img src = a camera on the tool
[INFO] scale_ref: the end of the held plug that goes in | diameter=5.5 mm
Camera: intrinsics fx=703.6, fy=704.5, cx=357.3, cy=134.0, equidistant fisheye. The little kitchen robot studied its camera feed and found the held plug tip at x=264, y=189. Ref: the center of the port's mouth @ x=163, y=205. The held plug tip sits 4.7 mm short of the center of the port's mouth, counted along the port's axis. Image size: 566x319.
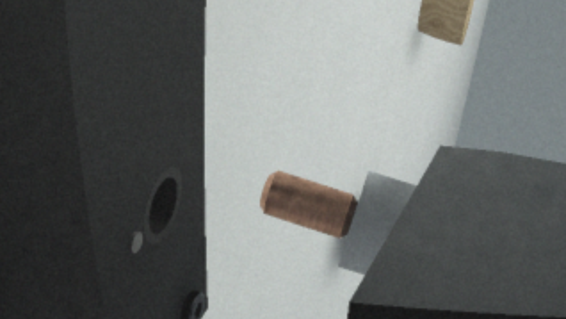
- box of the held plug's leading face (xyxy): [259, 174, 270, 205]
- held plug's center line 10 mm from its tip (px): x=345, y=215
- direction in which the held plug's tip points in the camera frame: [-0.95, -0.30, 0.03]
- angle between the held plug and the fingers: 83 degrees
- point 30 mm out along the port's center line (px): x=465, y=295
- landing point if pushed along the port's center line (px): x=229, y=179
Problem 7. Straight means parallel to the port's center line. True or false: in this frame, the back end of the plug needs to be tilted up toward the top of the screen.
True
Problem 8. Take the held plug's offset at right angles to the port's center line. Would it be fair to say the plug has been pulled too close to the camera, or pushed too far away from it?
pushed
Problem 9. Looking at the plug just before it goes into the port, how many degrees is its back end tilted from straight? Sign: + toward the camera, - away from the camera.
-8°
